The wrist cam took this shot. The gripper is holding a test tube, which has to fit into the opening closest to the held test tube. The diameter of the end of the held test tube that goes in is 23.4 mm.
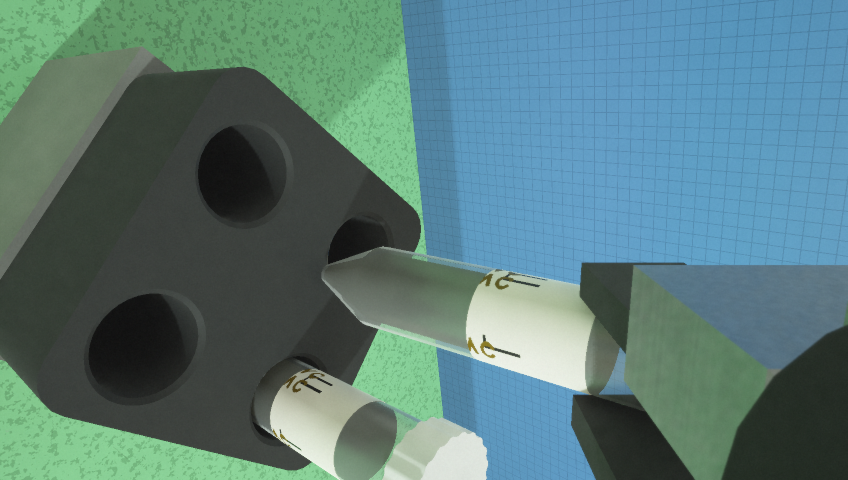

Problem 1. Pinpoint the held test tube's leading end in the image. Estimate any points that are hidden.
(328, 273)

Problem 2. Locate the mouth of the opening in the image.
(362, 255)

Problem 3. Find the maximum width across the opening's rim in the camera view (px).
80

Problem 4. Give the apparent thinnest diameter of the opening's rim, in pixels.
58

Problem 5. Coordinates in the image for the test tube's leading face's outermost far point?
(334, 275)

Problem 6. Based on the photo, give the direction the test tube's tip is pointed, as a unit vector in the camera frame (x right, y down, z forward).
[-0.80, -0.14, 0.58]

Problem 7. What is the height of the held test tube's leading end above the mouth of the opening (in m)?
0.004

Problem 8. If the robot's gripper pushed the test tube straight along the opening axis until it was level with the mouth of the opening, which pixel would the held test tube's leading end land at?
(320, 271)

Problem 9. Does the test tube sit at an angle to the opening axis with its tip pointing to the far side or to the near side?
near side

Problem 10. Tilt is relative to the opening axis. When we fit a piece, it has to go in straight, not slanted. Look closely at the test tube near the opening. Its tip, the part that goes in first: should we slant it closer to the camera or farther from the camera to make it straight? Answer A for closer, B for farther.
B

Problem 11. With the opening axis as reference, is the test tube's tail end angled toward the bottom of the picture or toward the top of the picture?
up

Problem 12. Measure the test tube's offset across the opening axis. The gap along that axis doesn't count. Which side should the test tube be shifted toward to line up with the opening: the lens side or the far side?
the far side

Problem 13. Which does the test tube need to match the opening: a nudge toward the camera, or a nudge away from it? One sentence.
It needs a nudge away from the camera.
